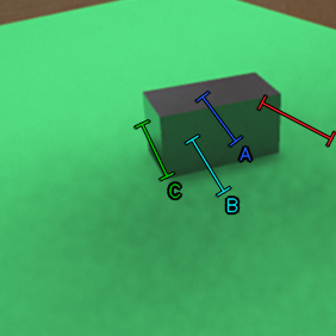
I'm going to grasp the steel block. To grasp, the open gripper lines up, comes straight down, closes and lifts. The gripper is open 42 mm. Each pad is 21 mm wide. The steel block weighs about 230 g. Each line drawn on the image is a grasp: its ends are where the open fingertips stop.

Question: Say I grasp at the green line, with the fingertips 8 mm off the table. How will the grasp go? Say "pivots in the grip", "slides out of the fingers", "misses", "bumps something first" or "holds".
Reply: holds
